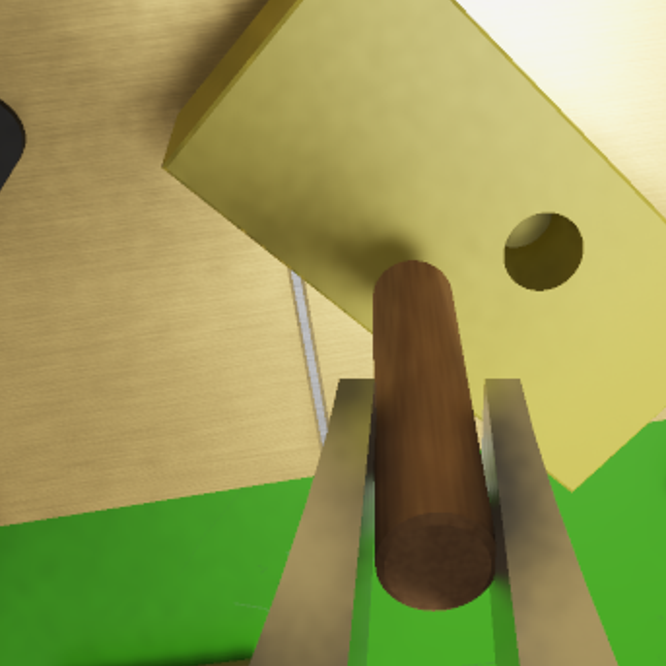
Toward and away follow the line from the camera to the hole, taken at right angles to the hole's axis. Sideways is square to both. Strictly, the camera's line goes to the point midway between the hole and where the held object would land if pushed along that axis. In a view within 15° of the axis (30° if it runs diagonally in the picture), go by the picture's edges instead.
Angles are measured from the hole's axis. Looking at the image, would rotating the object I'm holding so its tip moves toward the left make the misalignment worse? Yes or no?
No

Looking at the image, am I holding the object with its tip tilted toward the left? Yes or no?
No

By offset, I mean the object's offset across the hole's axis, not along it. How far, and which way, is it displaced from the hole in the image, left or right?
23.7 mm left
